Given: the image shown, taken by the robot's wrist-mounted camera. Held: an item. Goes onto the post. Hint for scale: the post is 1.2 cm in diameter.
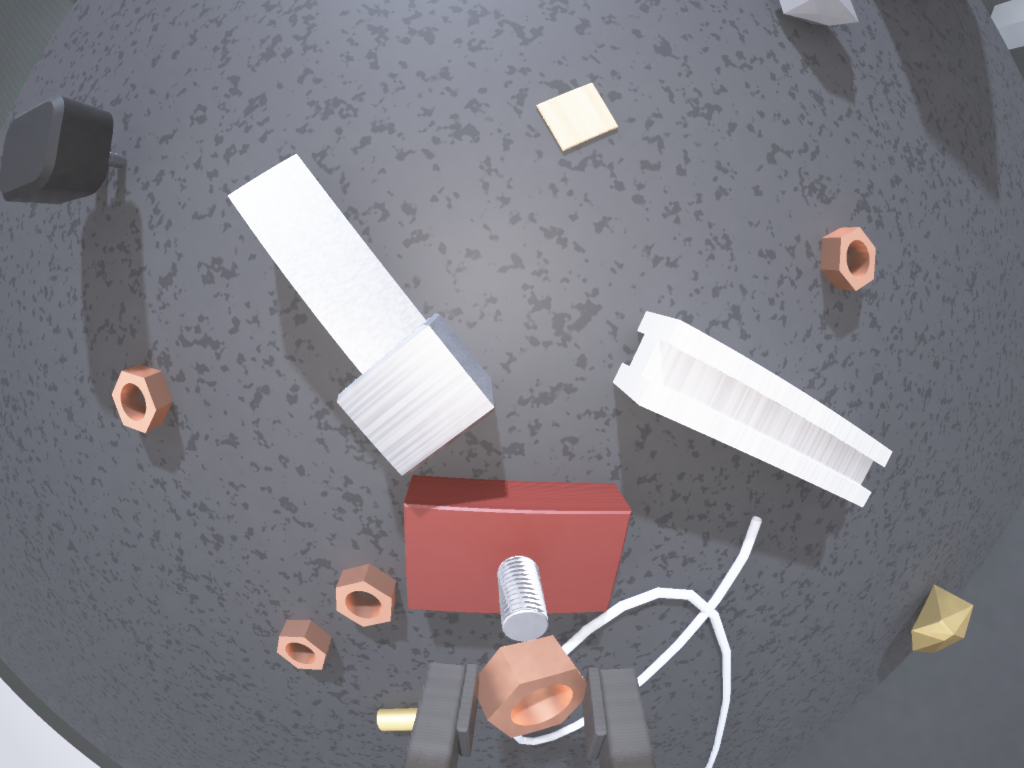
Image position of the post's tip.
(525, 627)

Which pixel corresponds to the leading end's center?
(522, 670)

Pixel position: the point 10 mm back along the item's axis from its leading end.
(541, 705)

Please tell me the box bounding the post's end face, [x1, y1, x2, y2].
[502, 610, 548, 642]

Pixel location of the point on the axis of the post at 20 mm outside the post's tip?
(534, 689)

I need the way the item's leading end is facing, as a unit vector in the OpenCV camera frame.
[-0.36, -0.23, 0.90]

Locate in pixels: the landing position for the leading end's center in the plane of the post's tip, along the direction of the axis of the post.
(515, 611)

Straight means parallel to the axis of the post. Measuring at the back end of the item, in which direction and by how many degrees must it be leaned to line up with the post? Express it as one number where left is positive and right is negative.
+17°

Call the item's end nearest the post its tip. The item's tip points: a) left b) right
a

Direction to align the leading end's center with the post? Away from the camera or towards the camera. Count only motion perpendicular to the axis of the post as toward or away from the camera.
Away

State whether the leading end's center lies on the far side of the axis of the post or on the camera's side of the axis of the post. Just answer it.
Camera's side

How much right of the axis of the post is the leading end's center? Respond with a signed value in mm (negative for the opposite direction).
-2.0

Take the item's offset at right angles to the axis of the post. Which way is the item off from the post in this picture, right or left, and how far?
Left, 2.0 mm

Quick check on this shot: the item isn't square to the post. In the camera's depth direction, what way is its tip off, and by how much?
Toward the camera, 2°

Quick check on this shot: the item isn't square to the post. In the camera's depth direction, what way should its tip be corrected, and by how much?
Away from the camera, 2°
